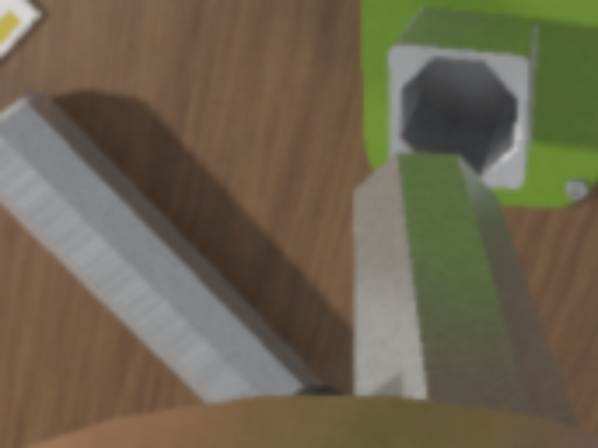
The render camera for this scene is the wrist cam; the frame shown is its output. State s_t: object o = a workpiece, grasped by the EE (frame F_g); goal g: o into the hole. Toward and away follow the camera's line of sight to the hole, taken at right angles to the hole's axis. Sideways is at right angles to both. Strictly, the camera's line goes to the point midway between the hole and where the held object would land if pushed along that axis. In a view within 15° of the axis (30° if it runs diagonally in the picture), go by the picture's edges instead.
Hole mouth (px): [458, 118]
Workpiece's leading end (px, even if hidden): [425, 218]
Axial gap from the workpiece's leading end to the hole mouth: 46.7 mm
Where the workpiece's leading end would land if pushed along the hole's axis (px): [458, 132]
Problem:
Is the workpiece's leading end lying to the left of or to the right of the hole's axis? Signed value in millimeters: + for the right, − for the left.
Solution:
1.0
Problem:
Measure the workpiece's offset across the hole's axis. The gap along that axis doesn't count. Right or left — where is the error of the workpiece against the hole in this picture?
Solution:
Right
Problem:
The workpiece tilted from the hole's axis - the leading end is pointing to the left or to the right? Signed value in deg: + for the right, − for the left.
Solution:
-9
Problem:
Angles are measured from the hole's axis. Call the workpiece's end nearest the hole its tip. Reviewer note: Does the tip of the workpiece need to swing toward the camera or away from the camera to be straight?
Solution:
The tip needs to swing 5° toward the camera.
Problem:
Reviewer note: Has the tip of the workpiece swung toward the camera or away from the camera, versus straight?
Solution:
The tip has swung 5° away from the camera.
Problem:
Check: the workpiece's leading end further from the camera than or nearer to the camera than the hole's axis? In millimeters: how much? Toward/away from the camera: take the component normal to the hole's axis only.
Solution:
2.3 mm further
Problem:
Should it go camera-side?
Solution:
Yes.
